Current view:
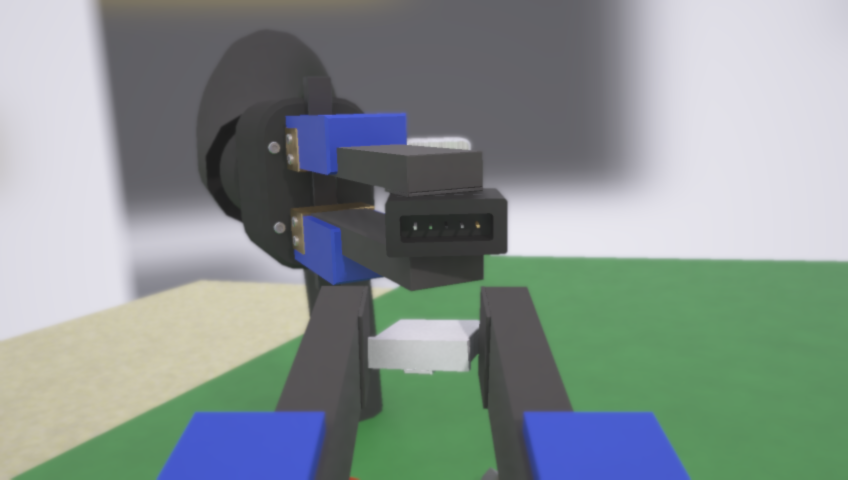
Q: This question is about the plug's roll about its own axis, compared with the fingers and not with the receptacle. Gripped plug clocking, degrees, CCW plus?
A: +4°
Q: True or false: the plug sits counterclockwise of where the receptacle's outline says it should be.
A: True.
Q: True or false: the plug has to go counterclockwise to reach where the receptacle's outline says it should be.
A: False.
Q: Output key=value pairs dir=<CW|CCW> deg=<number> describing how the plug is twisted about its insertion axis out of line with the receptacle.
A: dir=CCW deg=3
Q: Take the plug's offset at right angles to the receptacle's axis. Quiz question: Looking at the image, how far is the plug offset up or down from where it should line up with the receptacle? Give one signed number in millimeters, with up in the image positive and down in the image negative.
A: -27 mm
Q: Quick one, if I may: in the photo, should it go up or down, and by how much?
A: Up, 27 mm
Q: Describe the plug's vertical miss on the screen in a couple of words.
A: Too far down
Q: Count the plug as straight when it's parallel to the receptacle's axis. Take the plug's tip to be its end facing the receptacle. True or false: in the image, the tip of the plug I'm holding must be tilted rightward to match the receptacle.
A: False
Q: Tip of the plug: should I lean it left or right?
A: Left.
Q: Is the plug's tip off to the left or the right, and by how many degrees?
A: The right, 19°
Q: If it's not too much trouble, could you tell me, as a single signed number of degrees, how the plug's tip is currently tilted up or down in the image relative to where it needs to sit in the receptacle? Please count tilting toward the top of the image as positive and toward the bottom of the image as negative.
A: -3°
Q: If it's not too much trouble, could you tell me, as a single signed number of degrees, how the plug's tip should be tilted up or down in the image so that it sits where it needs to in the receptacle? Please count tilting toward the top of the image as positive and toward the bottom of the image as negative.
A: +3°
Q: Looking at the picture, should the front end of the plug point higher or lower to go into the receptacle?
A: higher
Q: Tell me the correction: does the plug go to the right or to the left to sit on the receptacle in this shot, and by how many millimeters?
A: To the right, 1 millimeter
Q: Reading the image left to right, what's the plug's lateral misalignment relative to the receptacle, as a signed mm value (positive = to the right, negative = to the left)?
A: -1 mm
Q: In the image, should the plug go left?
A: No
